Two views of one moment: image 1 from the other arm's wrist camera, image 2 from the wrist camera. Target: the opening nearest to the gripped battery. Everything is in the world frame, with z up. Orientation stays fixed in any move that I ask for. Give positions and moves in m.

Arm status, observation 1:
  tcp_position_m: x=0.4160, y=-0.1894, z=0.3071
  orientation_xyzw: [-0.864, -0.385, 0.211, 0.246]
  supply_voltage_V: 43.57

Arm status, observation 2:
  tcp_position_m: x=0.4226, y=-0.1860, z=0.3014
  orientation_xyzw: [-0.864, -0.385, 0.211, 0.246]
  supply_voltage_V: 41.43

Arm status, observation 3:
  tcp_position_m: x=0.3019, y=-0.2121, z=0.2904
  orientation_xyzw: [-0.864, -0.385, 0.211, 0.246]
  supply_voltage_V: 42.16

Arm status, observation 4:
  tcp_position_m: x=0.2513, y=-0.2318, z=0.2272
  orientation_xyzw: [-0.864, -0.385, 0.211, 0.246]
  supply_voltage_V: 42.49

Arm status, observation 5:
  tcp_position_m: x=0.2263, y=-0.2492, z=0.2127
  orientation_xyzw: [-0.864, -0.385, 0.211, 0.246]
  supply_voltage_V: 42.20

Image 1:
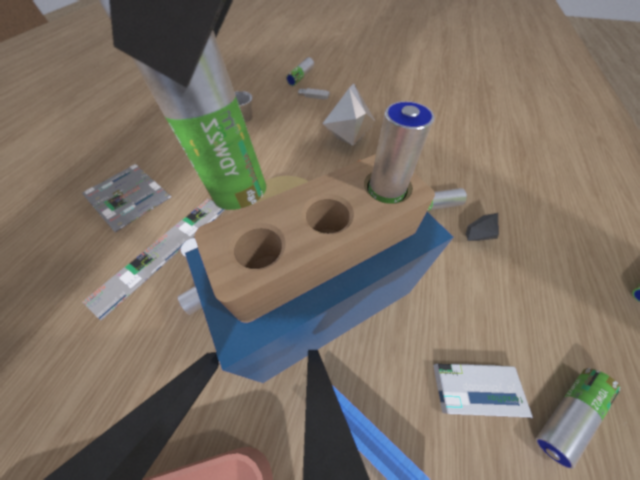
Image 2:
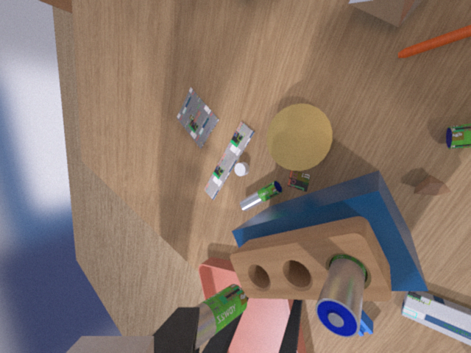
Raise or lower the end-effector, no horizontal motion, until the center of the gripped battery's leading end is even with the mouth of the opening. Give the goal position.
x=0.2263, y=-0.2492, z=0.1840

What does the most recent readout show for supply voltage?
42.20 V

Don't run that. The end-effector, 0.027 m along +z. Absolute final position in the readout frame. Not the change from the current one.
x=0.2263, y=-0.2492, z=0.2397

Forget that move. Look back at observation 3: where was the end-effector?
x=0.3019, y=-0.2121, z=0.2904
